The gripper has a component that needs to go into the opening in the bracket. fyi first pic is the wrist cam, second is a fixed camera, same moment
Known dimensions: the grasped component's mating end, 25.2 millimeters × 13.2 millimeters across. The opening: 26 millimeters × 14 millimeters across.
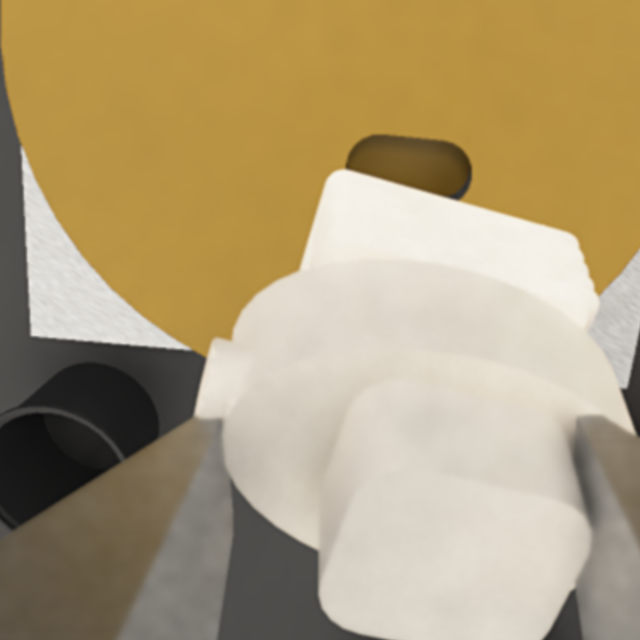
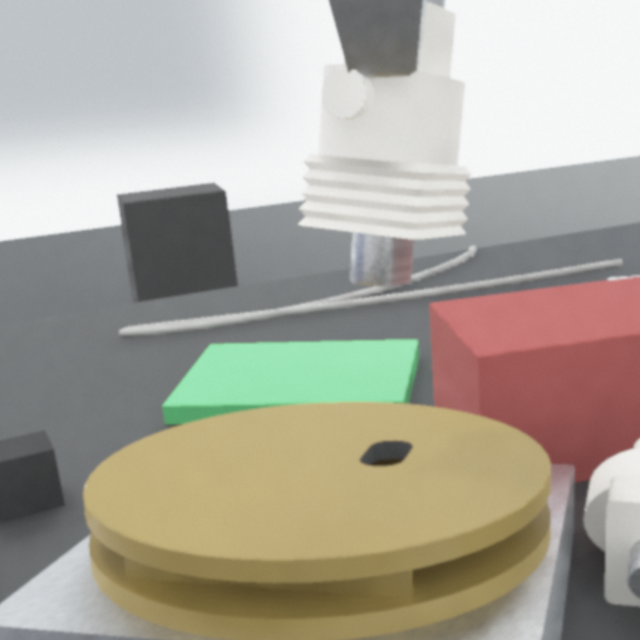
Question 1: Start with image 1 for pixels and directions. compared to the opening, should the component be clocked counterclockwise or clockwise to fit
counterclockwise
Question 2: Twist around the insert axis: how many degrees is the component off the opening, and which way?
12°, clockwise
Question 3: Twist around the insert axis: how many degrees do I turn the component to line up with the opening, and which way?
12°, counterclockwise
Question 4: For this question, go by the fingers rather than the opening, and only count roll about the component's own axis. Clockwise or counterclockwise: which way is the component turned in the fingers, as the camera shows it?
clockwise
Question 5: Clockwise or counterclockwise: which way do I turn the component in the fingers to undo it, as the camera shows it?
counterclockwise
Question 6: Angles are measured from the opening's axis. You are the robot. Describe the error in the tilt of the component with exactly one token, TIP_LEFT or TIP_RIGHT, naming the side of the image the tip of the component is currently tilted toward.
TIP_LEFT
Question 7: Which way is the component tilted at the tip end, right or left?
Left
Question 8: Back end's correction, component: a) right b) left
b
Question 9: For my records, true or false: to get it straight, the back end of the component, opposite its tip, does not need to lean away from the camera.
True
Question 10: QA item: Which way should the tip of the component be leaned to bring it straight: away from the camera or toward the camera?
The tip should be leaned 6° away from the camera.
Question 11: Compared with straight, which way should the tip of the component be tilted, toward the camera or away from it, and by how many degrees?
Away from the camera, 6°
